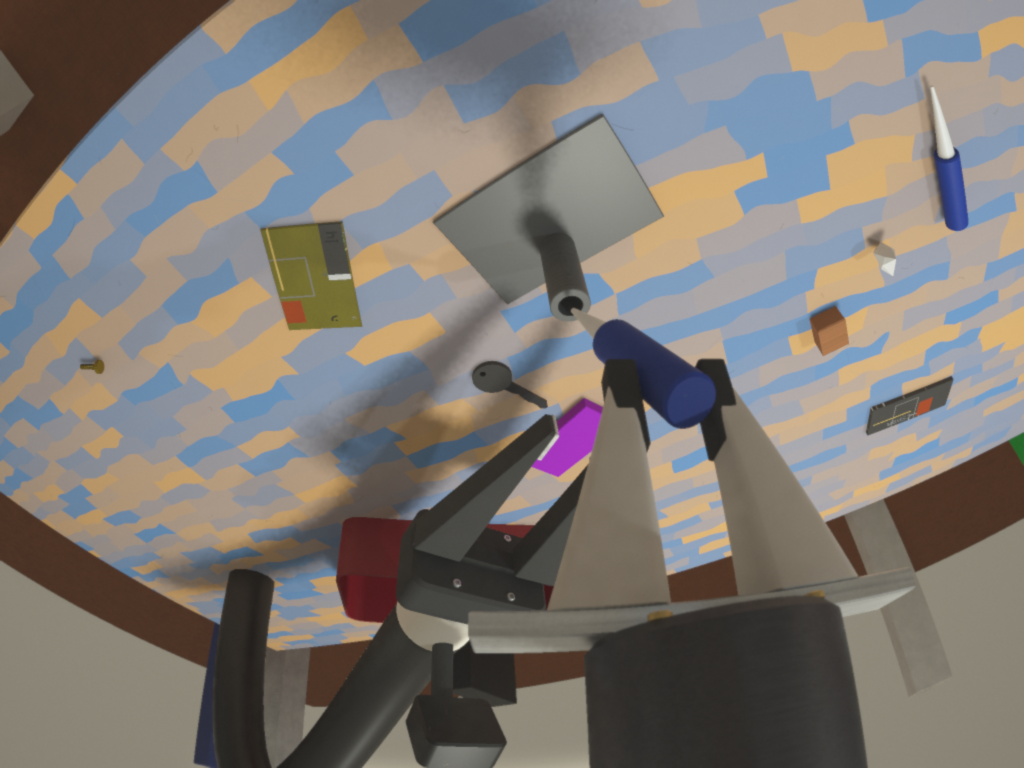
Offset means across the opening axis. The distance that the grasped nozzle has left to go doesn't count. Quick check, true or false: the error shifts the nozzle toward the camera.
True

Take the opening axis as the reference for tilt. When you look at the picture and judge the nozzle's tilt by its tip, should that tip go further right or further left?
The tip should go further right.

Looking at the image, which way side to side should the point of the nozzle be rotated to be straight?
Right

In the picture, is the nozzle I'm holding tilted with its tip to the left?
Yes

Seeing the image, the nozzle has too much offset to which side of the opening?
The right

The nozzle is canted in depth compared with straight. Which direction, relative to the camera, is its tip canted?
Away from the camera
